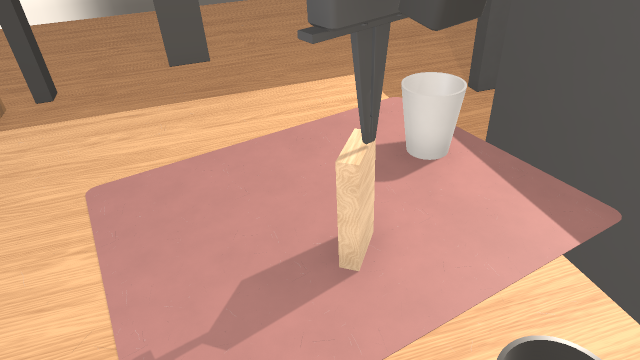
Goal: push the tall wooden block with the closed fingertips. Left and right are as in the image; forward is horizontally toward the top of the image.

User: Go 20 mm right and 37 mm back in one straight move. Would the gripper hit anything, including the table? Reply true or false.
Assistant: false
